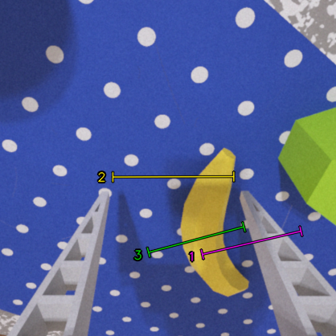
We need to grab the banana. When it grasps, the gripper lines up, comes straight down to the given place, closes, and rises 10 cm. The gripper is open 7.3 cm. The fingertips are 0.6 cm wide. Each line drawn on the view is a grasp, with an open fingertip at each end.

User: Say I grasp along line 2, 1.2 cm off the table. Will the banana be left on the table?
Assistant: Yes.
